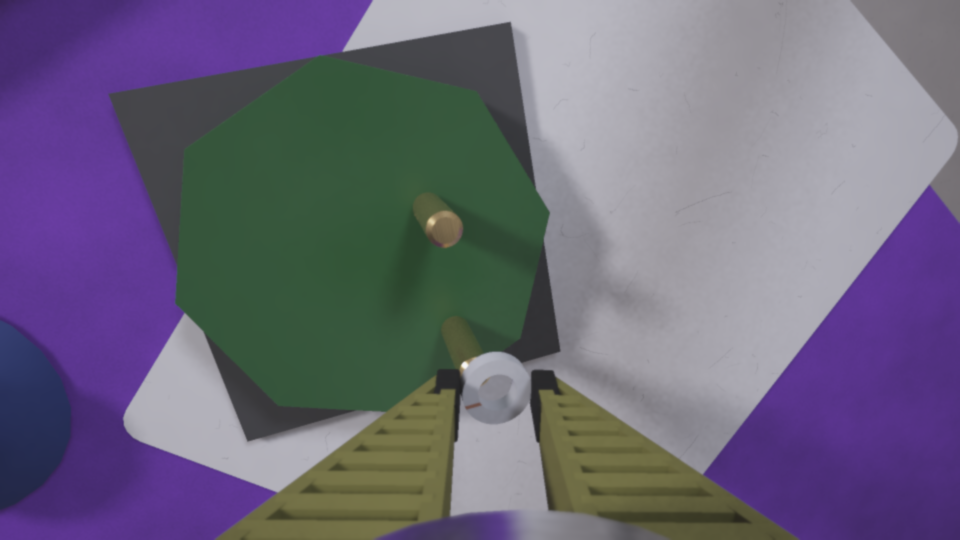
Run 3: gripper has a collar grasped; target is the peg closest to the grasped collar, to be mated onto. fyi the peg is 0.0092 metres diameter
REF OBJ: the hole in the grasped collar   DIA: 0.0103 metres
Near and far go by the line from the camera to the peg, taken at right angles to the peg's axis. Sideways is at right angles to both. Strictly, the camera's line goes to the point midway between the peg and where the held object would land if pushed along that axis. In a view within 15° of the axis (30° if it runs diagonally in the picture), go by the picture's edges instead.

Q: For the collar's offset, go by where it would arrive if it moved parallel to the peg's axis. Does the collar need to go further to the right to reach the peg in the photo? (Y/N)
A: N
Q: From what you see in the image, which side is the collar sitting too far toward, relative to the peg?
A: The right
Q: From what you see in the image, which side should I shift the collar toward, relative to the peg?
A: The left
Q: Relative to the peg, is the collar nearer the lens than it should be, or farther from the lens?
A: Farther
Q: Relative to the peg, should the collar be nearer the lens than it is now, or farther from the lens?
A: Nearer
